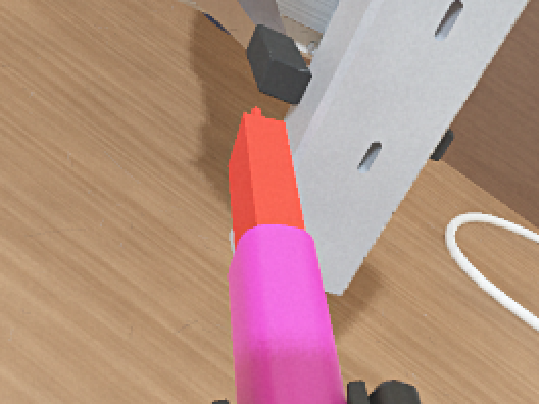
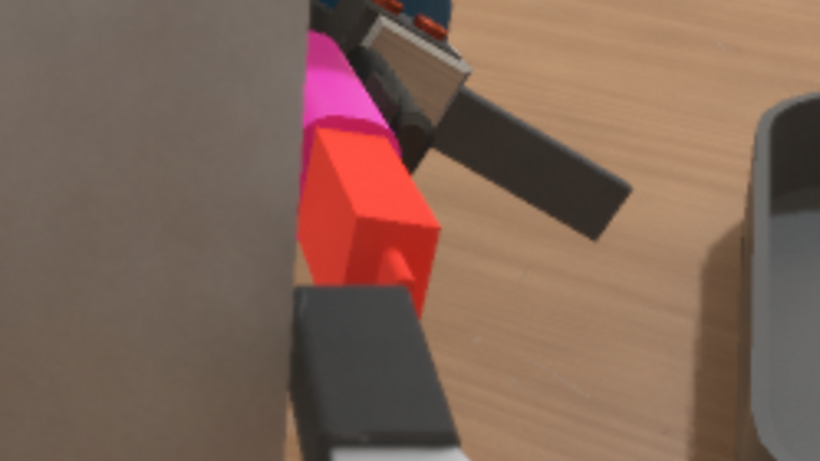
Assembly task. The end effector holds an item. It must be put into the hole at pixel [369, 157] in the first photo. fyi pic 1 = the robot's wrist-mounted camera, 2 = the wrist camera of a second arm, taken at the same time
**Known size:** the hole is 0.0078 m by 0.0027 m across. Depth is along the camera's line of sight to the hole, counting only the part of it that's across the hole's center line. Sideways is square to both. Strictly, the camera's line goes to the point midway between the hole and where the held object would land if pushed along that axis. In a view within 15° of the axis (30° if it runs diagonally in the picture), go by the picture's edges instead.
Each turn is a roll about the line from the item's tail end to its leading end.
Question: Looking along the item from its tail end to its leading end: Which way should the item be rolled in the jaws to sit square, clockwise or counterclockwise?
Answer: Counterclockwise
